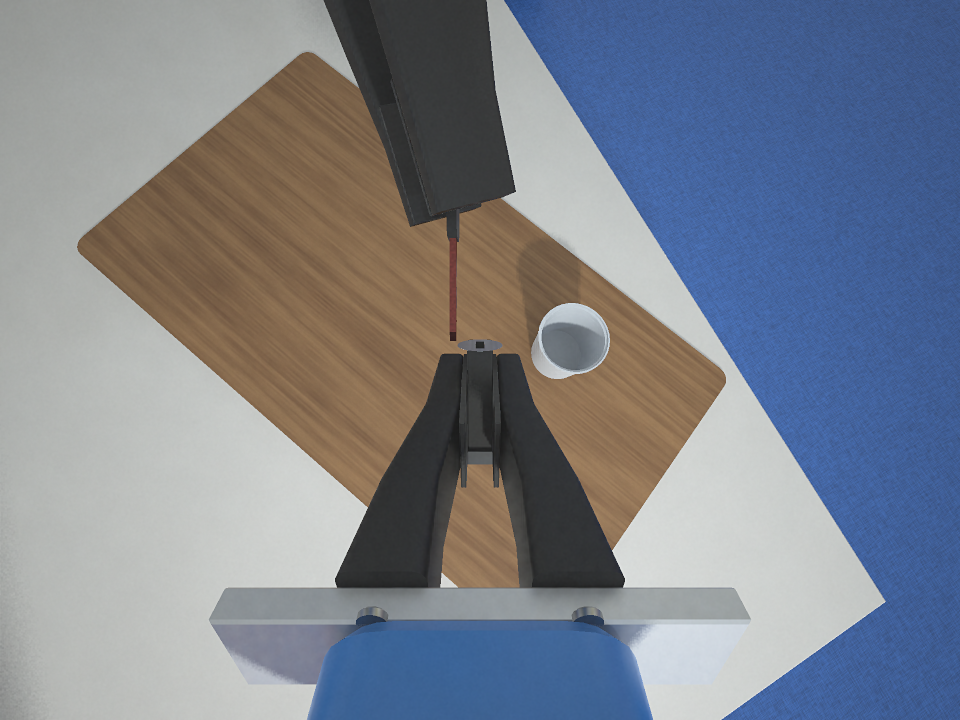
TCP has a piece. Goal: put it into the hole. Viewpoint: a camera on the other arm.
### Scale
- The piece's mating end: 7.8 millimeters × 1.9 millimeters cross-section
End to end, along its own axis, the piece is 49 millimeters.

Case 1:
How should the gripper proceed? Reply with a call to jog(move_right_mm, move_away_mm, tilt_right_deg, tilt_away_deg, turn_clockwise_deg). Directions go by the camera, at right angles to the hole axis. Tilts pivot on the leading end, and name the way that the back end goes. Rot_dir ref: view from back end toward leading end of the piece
jog(8.2, -4.4, -1, -10, 0)
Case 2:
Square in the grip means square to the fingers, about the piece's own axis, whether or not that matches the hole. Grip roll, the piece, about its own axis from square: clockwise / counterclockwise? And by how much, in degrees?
22 degrees clockwise
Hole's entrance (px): (479, 345)
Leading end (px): (453, 340)
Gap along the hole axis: 0.4 mm
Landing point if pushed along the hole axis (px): (453, 341)
